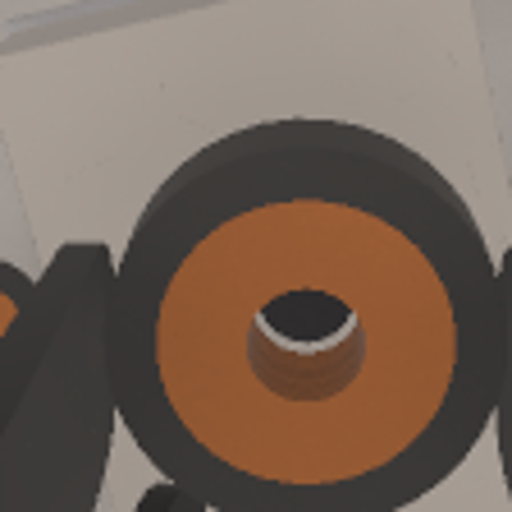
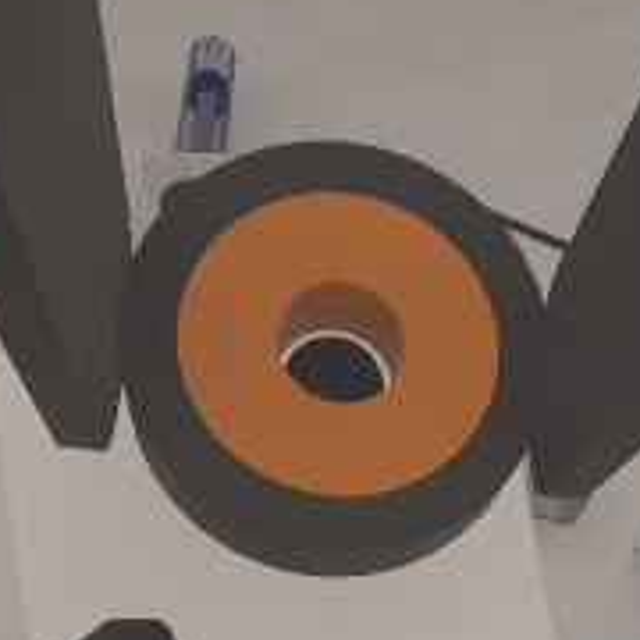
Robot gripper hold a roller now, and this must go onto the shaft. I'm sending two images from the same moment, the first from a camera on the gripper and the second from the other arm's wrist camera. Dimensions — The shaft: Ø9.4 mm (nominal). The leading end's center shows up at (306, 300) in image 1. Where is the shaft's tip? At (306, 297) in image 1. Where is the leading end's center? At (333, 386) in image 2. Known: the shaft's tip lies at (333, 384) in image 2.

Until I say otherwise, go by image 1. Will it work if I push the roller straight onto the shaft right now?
Yes. It's lined up and straight, so guide it straight on.
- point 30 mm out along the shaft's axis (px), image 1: (305, 423)
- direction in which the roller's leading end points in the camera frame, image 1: [0.00, -0.28, 0.96]
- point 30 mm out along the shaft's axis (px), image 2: (357, 259)
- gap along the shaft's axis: 0 mm
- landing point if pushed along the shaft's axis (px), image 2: (332, 387)
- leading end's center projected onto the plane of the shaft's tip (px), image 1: (306, 300)
